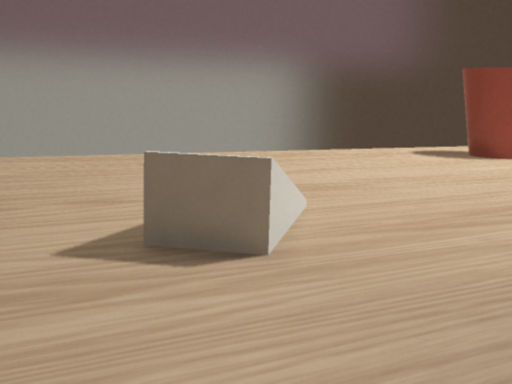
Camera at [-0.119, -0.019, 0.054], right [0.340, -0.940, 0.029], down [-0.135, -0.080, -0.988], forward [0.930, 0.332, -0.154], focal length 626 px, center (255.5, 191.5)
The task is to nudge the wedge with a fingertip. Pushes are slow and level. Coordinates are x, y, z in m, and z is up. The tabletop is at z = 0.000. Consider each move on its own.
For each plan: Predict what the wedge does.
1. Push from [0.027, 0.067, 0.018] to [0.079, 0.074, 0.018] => It slides along with almost no turn.
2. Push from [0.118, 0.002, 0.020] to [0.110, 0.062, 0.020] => It slides along with almost no turn.
